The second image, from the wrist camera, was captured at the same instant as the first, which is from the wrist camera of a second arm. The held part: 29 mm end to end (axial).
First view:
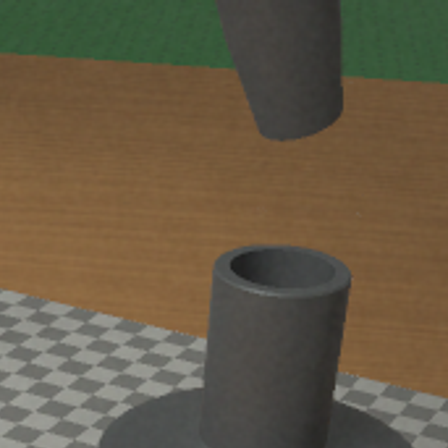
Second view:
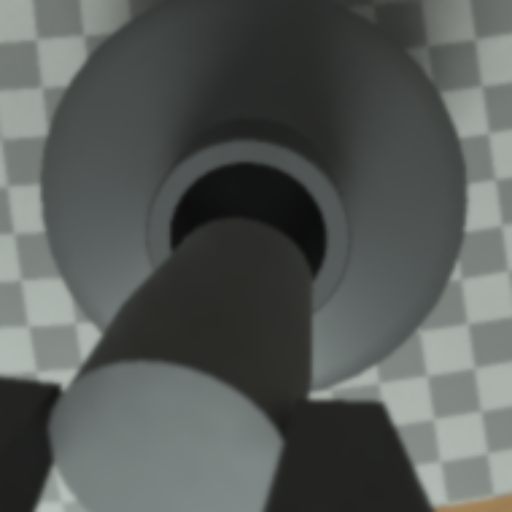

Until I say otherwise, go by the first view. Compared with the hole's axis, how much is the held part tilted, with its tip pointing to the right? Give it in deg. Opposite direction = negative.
17

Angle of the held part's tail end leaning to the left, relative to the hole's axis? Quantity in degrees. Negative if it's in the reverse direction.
17

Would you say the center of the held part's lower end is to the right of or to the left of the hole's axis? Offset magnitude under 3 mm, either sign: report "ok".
ok

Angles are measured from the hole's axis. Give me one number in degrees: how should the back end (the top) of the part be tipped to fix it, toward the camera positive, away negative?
-11°

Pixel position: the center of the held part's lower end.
(300, 118)

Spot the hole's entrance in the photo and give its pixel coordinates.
(282, 268)

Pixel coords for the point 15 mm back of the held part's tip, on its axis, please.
(281, 20)

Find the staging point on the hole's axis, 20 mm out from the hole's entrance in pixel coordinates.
(297, 141)

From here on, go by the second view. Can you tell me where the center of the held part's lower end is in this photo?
(243, 280)

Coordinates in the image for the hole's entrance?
(248, 238)

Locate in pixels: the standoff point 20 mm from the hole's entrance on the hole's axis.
(244, 272)

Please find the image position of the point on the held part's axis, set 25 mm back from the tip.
(181, 430)

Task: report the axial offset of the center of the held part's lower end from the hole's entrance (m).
0.0235 m

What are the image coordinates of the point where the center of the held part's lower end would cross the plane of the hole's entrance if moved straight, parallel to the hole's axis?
(248, 238)

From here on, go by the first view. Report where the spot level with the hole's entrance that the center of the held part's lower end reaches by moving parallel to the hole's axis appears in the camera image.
(282, 268)

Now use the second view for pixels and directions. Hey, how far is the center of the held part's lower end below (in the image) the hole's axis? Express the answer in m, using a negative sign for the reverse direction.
0.0001
